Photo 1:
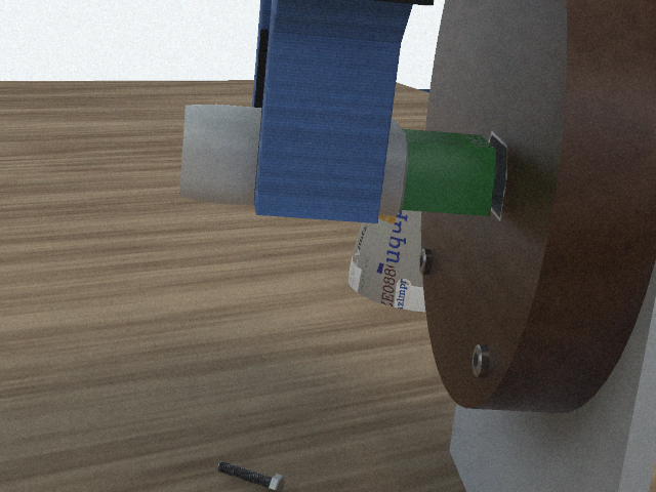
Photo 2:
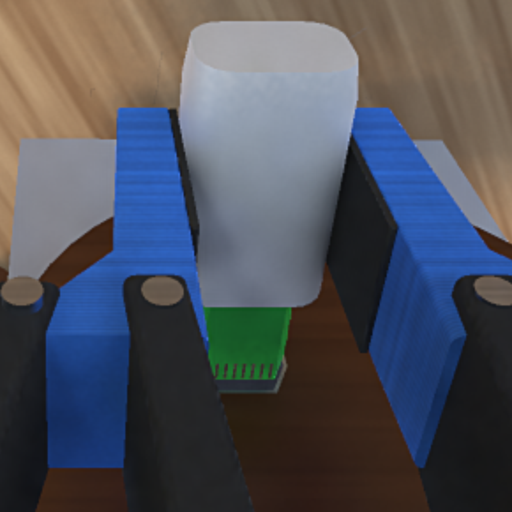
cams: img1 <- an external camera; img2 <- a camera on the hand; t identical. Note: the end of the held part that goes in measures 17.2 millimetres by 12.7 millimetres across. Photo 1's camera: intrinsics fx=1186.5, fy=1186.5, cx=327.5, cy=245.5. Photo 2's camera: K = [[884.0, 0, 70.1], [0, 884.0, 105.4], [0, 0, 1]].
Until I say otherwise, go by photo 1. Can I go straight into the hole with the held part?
Yes. It's lined up and straight, so push it straight in.

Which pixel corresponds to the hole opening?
[494, 173]

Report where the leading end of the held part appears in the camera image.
[484, 173]

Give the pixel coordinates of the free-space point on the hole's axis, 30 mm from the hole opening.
[343, 162]

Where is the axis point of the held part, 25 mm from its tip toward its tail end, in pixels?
[358, 163]

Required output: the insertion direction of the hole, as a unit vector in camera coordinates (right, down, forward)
[0.99, 0.07, 0.12]

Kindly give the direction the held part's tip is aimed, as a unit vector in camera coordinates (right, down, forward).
[0.99, 0.07, 0.13]

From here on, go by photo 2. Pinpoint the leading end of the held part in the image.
[231, 351]

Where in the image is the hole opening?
[230, 360]

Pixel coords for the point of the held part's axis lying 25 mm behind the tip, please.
[246, 238]

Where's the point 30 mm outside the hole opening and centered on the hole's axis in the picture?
[249, 223]

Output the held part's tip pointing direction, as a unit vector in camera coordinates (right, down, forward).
[0.00, 0.86, 0.52]

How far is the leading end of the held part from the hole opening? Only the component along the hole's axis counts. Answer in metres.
0.0020 m

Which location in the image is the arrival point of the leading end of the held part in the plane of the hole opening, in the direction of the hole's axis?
[230, 359]

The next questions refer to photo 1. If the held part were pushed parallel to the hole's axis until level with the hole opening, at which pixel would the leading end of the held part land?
[494, 174]
